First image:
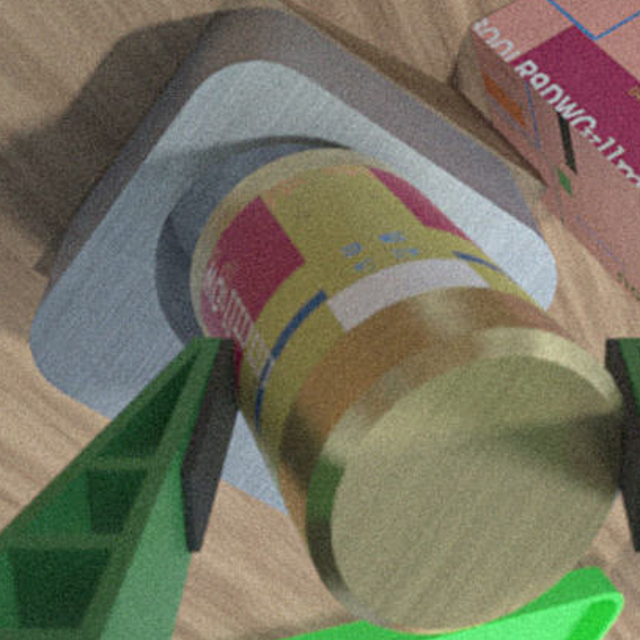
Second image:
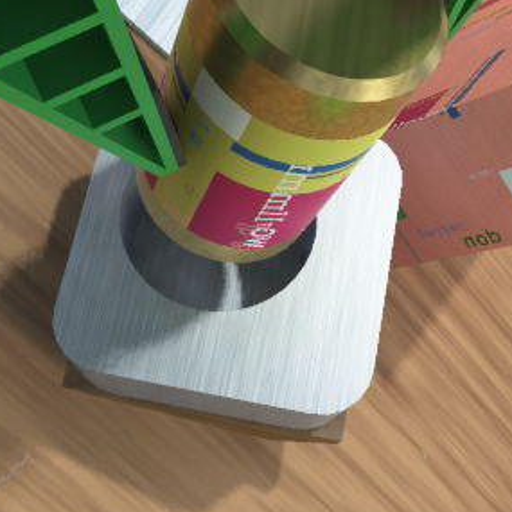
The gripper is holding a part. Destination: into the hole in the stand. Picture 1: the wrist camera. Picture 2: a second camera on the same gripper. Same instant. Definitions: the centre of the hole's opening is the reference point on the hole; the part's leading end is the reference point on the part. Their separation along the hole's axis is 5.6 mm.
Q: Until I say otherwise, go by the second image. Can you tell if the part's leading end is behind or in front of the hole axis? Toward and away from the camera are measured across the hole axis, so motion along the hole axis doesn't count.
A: behind
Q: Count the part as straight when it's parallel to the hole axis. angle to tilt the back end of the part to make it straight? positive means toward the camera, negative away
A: +7°
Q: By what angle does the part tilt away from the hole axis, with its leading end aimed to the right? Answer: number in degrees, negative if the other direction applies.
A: -13
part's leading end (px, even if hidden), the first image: (313, 263)
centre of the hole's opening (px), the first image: (292, 272)
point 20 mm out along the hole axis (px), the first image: (295, 339)
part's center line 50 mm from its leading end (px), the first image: (451, 454)
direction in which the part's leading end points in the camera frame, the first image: [-0.37, -0.34, 0.87]
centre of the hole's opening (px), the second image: (219, 215)
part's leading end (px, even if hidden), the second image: (225, 183)
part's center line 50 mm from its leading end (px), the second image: (315, 19)
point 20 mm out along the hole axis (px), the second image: (221, 177)
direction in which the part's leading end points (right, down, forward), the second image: [-0.33, 0.40, 0.86]
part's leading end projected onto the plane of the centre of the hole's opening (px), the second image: (224, 193)
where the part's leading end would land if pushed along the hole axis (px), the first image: (312, 247)
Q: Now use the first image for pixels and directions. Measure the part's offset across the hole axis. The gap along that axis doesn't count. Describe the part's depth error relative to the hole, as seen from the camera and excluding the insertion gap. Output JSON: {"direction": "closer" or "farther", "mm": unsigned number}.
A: {"direction": "closer", "mm": 4}
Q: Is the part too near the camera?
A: Yes
